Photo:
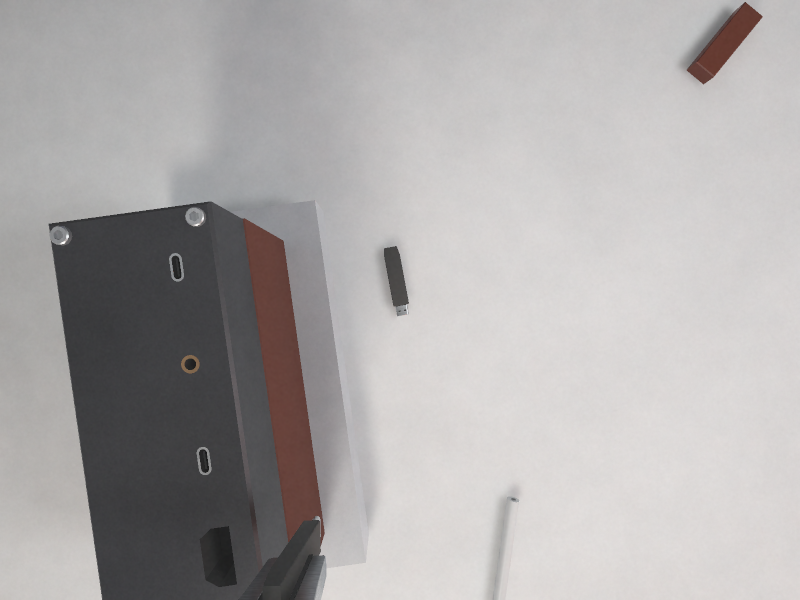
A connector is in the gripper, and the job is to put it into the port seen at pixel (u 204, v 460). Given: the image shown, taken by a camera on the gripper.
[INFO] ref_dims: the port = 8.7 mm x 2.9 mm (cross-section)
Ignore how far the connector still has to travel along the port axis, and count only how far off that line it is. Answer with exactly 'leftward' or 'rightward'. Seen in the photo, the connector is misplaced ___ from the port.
rightward
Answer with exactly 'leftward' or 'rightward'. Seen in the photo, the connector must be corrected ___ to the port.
leftward
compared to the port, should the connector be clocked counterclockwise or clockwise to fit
counterclockwise
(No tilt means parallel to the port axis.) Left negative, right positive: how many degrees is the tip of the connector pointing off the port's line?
4°
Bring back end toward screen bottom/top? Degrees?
Toward screen bottom, 7°
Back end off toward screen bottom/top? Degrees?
Toward screen top, 7°
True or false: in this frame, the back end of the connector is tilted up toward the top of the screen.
True
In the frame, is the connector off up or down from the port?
down
